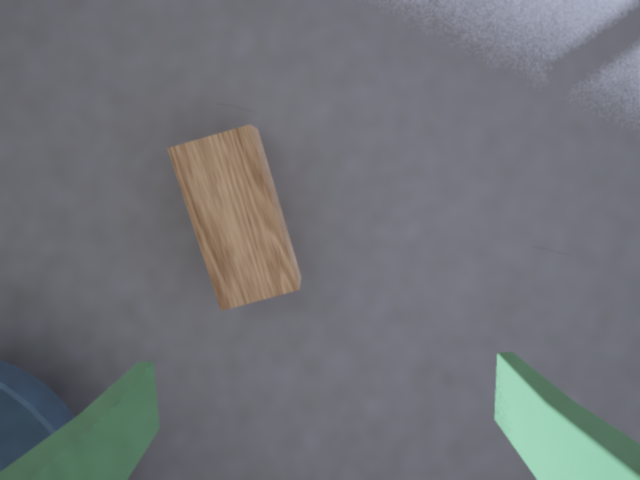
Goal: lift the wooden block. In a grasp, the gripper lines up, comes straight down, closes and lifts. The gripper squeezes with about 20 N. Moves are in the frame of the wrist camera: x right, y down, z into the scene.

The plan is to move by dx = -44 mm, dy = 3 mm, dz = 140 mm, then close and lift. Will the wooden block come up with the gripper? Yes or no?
No

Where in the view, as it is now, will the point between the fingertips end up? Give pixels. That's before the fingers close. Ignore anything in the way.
(246, 310)

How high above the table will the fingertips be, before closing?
8 mm

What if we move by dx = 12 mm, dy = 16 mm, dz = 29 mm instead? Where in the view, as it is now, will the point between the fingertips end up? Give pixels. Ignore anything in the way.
(362, 411)

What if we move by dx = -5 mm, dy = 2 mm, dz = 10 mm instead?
(308, 385)
